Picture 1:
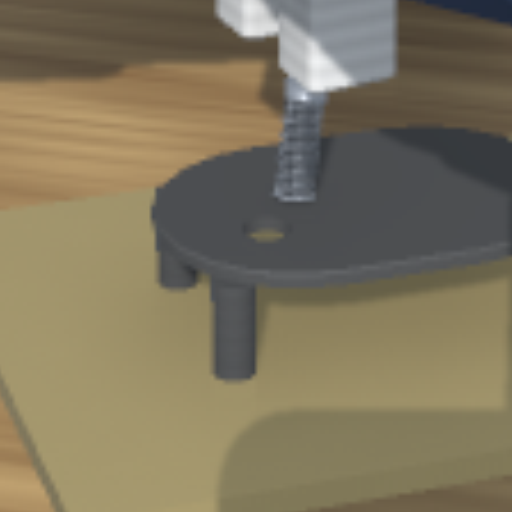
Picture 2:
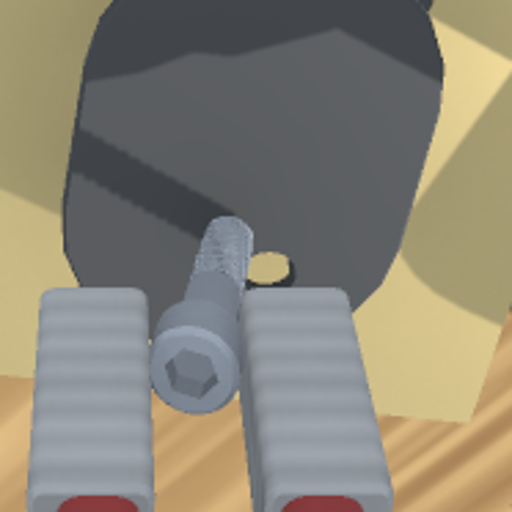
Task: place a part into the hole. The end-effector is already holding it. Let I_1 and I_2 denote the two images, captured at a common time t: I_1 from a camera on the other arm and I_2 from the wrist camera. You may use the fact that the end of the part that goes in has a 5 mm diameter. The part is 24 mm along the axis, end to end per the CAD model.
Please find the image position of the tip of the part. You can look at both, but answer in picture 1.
(293, 197)

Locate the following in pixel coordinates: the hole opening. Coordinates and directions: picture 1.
(266, 228)

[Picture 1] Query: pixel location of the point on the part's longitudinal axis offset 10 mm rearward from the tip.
(304, 111)

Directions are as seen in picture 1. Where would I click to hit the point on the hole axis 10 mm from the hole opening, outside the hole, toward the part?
(266, 148)

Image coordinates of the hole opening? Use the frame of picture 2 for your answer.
(268, 274)

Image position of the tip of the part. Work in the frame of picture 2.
(229, 238)

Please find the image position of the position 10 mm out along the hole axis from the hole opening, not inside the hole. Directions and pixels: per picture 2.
(279, 349)

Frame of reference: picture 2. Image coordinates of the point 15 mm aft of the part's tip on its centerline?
(208, 314)

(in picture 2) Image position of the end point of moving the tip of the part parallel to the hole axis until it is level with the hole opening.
(228, 232)

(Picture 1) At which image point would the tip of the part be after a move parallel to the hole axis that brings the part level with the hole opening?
(293, 204)

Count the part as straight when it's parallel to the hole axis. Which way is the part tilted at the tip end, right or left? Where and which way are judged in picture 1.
Left

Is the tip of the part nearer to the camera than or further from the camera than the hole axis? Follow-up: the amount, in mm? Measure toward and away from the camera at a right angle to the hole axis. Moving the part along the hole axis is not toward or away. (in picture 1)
6.1 mm further

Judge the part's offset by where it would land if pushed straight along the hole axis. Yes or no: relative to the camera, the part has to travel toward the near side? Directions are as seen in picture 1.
Yes

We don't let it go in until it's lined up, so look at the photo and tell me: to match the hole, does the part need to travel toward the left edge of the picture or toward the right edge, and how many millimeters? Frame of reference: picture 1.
Toward the left edge, 3.0 mm

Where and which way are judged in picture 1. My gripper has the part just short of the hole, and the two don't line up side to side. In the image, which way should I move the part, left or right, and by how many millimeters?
Left, 3.0 mm

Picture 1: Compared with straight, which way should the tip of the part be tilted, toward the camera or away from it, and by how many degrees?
Away from the camera, 18°

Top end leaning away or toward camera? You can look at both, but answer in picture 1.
away

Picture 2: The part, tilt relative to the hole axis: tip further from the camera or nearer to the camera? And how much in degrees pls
16° further
